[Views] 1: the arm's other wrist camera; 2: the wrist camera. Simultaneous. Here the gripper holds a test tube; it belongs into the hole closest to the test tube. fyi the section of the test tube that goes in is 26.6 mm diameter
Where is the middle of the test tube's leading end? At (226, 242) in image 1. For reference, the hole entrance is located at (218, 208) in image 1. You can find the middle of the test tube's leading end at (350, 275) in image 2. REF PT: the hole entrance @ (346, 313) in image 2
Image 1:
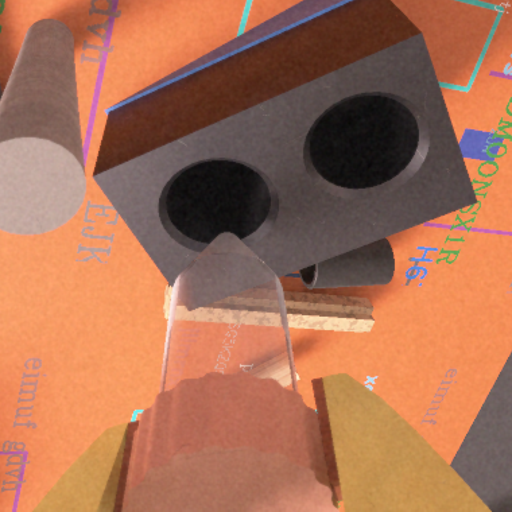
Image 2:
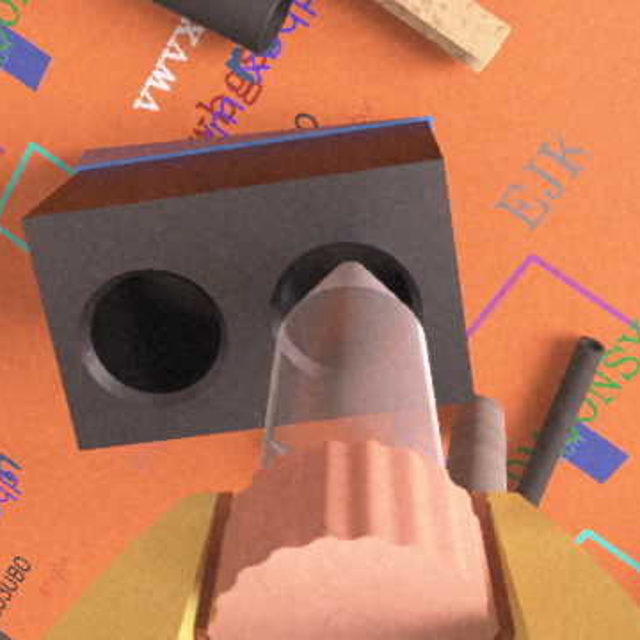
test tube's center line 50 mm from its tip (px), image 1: (228, 388)
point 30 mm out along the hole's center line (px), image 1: (224, 292)
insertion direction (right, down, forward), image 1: [-0.04, -0.47, 0.88]
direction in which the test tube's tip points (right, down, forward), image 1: [0.01, -0.35, 0.94]
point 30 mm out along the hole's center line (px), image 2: (344, 394)
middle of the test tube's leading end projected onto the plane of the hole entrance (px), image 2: (350, 270)
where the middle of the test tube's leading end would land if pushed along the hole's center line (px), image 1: (226, 236)

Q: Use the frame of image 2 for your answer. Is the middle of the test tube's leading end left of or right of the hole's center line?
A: right

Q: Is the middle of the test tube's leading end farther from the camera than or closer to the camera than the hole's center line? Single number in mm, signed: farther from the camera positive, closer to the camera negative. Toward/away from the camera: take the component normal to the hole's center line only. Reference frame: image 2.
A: -10

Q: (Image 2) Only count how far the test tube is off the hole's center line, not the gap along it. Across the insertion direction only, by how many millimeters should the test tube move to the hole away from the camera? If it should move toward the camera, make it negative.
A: +10 mm

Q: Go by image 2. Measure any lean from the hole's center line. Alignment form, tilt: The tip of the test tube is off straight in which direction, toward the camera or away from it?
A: The tip is off straight by 8.4° toward the camera.

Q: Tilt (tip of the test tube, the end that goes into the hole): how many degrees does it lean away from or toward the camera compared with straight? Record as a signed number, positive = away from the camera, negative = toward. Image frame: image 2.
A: -8.4°

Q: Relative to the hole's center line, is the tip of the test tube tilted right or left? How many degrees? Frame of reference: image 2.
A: left, 0.5 degrees

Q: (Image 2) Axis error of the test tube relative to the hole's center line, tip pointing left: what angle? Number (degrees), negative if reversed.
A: 0.5
